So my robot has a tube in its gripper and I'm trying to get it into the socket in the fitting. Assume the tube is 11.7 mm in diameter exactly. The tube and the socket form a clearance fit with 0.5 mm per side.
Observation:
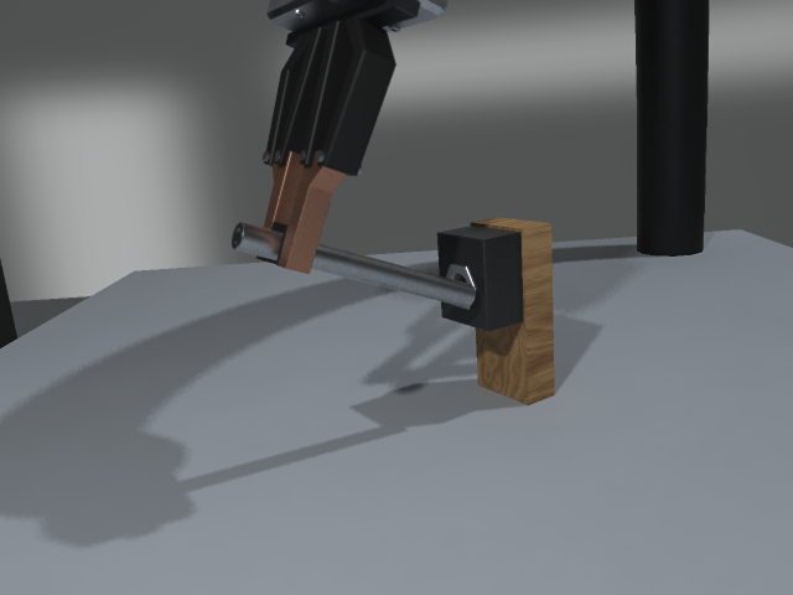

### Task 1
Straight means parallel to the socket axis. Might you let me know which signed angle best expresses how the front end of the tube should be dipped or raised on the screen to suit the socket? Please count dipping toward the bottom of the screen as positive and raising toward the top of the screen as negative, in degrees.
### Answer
-23°
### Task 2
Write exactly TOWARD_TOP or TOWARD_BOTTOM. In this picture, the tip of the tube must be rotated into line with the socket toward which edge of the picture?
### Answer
TOWARD_TOP
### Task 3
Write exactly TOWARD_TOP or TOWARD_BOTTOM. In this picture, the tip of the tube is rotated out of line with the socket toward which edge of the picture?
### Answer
TOWARD_BOTTOM
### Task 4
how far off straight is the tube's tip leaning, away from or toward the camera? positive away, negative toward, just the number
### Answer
+4°
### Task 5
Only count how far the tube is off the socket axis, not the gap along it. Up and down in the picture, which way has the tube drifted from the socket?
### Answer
Down
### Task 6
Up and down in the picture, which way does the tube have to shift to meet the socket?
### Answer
Up
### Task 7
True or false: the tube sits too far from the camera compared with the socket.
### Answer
False
